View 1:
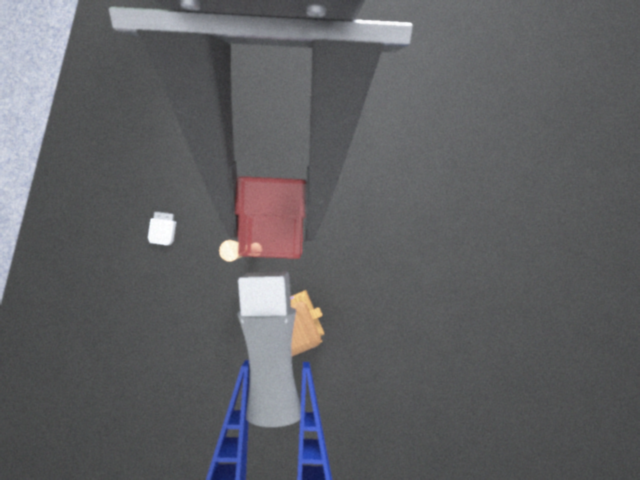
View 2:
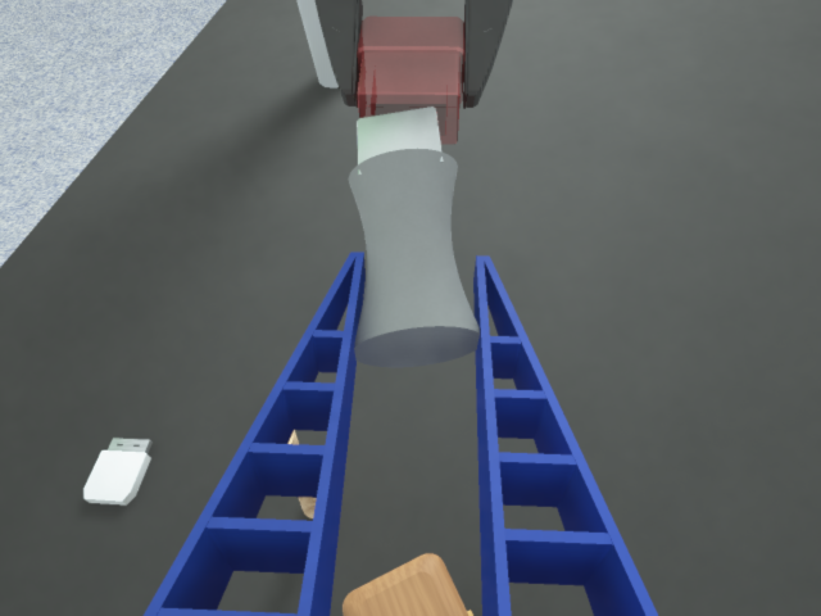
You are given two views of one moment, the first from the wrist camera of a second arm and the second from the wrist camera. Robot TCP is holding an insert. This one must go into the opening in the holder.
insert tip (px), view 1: (264, 274)
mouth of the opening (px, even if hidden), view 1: (271, 254)
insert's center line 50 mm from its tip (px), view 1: (272, 382)
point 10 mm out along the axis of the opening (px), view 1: (270, 276)
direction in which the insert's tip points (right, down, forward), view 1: [-0.06, -1.00, -0.07]
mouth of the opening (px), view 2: (408, 120)
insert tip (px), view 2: (399, 127)
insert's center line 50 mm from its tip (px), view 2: (412, 285)
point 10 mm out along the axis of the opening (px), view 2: (407, 144)
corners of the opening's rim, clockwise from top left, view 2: (370, 103), (447, 104), (446, 135), (372, 135)
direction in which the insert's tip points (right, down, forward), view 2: [-0.07, -0.84, 0.54]
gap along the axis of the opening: 8.4 mm
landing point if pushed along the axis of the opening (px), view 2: (400, 106)
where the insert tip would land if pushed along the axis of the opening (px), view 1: (265, 255)

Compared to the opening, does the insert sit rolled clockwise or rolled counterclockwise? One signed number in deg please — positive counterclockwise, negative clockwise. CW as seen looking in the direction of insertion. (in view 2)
7

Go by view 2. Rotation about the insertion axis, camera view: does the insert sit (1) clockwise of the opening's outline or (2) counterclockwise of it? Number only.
2

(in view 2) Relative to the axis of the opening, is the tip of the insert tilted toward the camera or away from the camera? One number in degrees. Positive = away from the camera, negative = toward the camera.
-1

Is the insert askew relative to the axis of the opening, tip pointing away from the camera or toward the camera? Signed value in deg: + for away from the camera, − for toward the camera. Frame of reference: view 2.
-1

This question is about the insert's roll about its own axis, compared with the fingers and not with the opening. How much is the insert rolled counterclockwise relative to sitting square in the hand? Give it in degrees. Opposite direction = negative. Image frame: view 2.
8

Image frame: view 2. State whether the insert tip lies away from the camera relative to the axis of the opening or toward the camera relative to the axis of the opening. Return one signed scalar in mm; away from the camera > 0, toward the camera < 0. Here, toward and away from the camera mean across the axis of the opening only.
-4.1

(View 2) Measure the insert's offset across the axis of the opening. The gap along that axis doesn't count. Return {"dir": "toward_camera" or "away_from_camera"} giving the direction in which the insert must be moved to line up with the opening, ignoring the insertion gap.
{"dir": "away_from_camera"}

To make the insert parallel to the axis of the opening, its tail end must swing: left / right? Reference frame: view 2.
left

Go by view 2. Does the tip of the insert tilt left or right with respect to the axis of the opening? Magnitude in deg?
left, 6°

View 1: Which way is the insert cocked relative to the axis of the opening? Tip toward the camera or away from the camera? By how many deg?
toward, 1°

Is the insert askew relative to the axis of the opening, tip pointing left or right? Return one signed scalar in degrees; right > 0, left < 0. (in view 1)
-6

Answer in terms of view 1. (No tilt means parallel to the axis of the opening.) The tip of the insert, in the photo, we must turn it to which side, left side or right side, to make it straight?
right
